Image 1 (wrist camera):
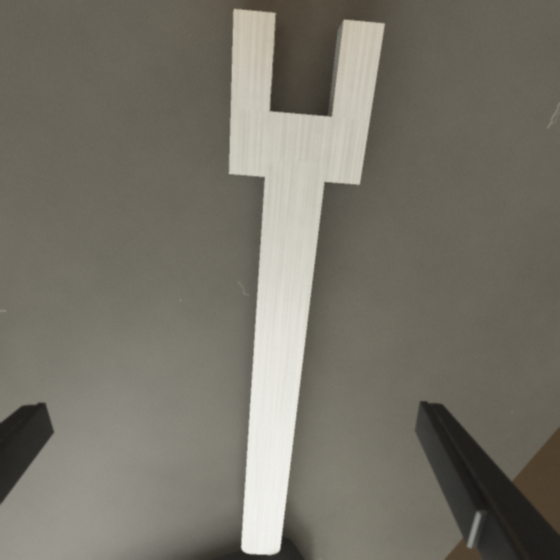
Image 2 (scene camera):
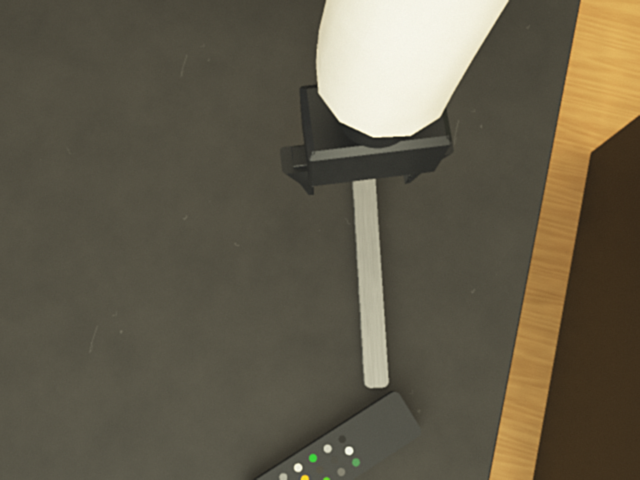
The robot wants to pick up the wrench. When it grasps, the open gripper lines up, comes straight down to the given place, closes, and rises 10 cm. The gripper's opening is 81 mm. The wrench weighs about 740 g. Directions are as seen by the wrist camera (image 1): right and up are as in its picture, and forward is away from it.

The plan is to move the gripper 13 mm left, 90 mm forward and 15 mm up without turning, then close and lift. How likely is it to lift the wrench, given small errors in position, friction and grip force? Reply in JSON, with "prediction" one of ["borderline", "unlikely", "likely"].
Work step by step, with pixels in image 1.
Open fingertips: (143, 313) and (317, 313)
Their height above the table: 5 mm
Way in: clear.
The fingers overlap it by 8 mm from their tips.
Width at the pads: 22 mm
Once gripped, the pads press on it head-on.
Weight: about 740 g
Center of mass: (279, 333), 10 mm horizontally from the middle of where it's gripped
The pads can hold that.
Answer: {"prediction": "likely"}

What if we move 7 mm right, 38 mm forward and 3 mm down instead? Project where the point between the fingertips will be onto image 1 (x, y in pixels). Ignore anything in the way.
(268, 382)

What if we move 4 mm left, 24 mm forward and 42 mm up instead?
(230, 238)

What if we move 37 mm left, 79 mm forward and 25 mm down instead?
(170, 407)

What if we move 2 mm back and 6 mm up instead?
(233, 393)

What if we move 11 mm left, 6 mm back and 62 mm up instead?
(175, 125)

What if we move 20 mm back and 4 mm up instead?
(219, 436)

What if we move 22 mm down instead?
(234, 516)
